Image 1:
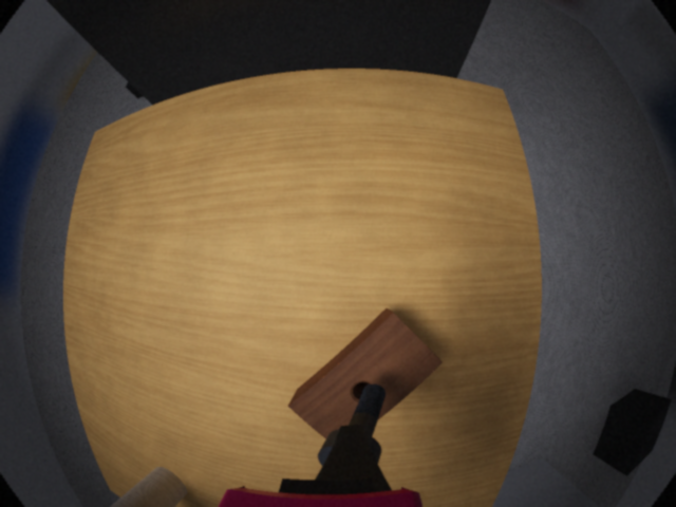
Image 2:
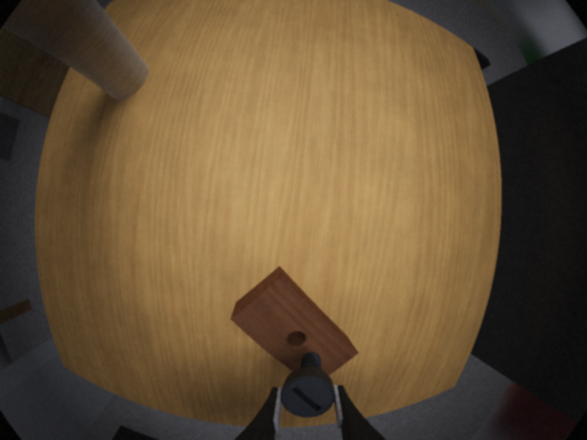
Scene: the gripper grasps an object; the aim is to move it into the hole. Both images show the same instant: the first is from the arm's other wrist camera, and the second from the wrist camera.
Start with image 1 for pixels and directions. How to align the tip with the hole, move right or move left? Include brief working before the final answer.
Tip at (375, 391), hole at (363, 392)
Gap along the axis ≈ 21.6 mm
Pushed straight in, it lands at (372, 380)
Its miss has a component of 11.0 px right
Scale that way ≈ 1.29 px/mm
Offset = 11.0 / 1.29 = 8.5 mm
Answer: Left
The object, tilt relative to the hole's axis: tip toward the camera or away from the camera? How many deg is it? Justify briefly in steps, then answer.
Tip at (375, 391)
30 mm back along its center line: (364, 420)
If it were straight, that would be at (379, 411)
The difference has a component of 7.9 px away from the camera
At about 1.36 px/mm, that's 7.9 / 1.36 = 5.8 mm
Its back end leans asin(5.8 / 30) = 11° that way, so its tip points toward the camera
Answer: Toward, 11 degrees
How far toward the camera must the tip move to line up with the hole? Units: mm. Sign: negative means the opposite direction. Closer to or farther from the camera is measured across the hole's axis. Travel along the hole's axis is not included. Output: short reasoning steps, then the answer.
Image 1: tip at (375, 391), hole at (363, 392)
Image 2: tip at (311, 359), hole at (296, 340)
Let g be the gap along the axis, d the offset away from image 1's camera, and s the offset to the right in image 1
s ≈ 8.5 mm
In image 1 it looks 0.9 mm out along the axis: 0.42 g + 0.91 d - 0.04 s = 0.9
In image 2 it looks 19.9 mm out along the axis: 0.56 g - 0.09 d + 0.82 s = 19.9
Solving: g = 21.7 mm, d = -8.7 mm
Answer: -8.7
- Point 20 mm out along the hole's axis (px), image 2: (300, 352)
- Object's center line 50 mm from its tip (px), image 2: (308, 386)
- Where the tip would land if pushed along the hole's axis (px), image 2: (307, 345)
